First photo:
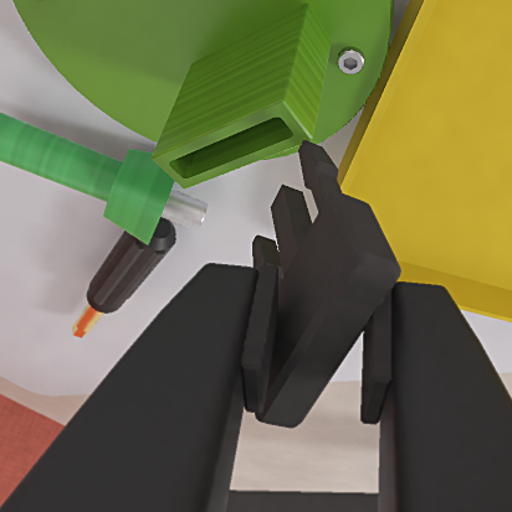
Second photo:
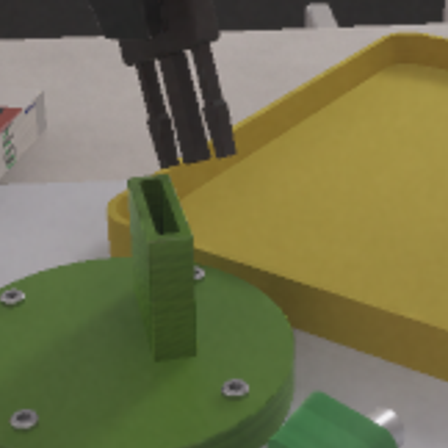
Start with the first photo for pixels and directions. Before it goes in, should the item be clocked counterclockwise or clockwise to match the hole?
clockwise
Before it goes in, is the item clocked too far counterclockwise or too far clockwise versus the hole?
counterclockwise
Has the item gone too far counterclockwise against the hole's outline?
Yes
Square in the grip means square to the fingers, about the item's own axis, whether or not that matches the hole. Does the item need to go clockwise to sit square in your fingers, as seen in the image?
No
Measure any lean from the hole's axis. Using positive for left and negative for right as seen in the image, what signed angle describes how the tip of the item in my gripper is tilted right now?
10°
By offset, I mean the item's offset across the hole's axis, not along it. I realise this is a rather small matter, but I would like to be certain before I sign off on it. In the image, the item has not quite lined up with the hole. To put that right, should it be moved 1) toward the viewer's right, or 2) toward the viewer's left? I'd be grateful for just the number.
2
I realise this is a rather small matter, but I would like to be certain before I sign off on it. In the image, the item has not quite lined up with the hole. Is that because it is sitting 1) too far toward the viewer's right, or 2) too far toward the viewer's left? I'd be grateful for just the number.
1
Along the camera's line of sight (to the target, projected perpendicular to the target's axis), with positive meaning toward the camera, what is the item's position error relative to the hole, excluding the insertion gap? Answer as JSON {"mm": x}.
{"mm": -1.8}
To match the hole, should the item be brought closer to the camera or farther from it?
Closer
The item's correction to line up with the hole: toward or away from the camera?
Toward
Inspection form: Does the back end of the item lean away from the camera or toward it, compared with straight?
The back end leans 23° toward the camera.
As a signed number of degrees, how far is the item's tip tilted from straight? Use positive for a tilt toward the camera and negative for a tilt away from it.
-23°
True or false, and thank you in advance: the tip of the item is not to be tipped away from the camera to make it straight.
True
